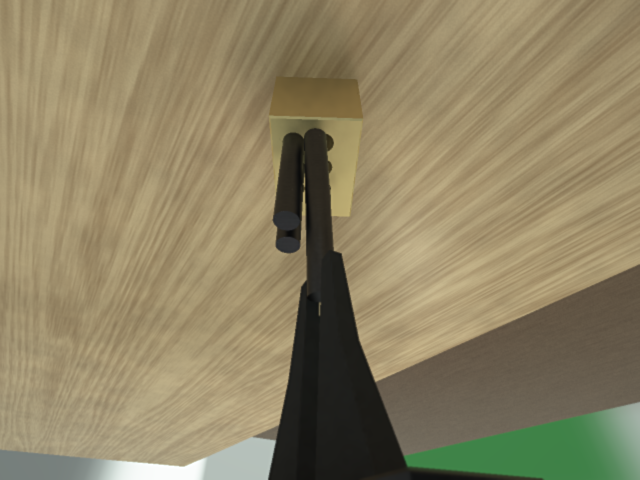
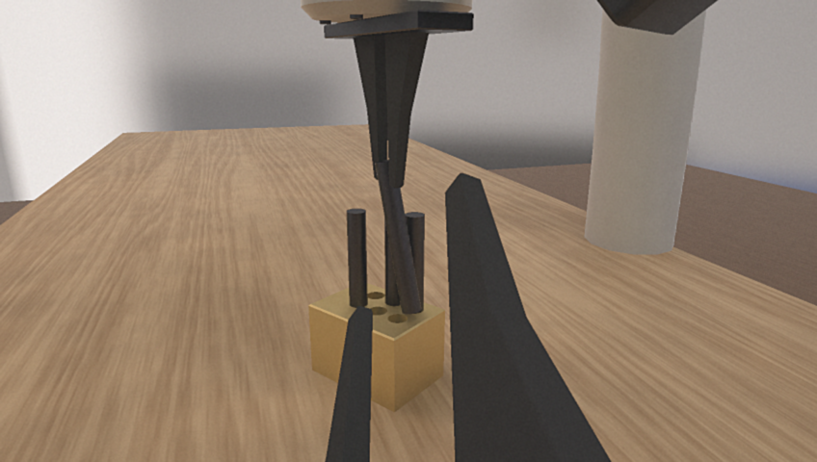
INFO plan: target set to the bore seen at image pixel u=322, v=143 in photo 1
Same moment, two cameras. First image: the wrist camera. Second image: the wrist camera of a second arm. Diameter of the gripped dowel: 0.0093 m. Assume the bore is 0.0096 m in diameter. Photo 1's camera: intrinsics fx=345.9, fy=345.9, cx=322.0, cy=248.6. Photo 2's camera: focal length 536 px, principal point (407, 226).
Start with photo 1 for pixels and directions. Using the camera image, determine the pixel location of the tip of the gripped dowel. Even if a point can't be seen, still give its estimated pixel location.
(315, 137)
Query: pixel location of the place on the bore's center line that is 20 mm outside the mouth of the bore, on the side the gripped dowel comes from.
(323, 171)
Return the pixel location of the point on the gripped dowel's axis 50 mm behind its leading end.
(319, 240)
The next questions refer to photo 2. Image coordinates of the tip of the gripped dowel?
(411, 310)
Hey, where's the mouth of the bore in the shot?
(397, 318)
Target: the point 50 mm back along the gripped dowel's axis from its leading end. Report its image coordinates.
(393, 206)
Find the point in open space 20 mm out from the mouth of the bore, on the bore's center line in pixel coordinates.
(397, 279)
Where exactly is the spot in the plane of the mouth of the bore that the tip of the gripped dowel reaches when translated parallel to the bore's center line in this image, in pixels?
(411, 319)
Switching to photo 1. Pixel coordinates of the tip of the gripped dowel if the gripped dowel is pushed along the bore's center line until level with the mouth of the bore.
(315, 131)
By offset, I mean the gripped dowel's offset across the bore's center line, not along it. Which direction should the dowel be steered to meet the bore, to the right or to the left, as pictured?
It should be steered to the right.
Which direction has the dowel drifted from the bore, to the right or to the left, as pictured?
It has drifted to the left.
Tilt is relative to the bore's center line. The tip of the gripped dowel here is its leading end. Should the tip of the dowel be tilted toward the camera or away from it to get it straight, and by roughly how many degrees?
Away from the camera, 10°
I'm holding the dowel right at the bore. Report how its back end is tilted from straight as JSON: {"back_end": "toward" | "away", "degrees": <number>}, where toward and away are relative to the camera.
{"back_end": "away", "degrees": 10}
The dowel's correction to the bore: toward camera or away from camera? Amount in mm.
Away from camera, 5.8 mm.
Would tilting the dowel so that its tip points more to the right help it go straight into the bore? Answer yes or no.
yes
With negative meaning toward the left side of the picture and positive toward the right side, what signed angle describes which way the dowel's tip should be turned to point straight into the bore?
+2°
